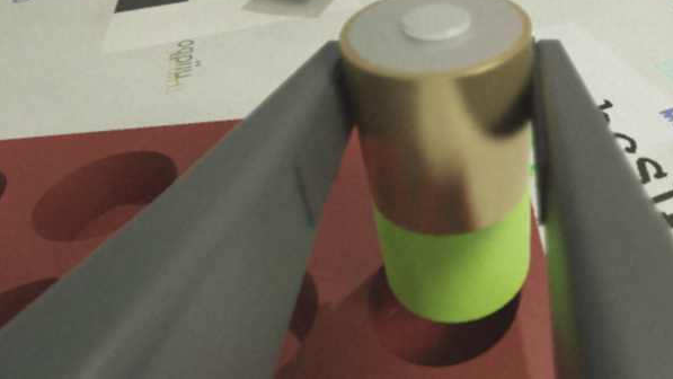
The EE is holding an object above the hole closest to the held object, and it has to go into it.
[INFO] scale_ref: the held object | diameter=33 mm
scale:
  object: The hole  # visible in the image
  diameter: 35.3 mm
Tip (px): [458, 257]
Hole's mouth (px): [444, 291]
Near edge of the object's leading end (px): [465, 322]
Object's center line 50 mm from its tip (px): [441, 78]
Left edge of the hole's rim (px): [367, 302]
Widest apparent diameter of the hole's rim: 155 px
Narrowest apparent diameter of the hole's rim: 132 px
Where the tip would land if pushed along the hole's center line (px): [459, 274]
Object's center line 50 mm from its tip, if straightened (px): [444, 78]

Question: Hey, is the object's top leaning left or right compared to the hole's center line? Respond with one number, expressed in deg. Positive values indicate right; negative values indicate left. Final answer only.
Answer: -1

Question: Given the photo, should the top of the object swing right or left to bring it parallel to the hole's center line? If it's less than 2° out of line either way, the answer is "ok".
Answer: ok

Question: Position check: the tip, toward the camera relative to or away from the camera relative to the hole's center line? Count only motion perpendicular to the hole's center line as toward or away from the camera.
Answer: Away

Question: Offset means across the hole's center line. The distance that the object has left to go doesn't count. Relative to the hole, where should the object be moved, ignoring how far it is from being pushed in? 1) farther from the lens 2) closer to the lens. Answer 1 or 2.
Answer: 2

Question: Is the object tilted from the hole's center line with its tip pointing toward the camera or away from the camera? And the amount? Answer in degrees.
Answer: 0°
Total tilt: 1°
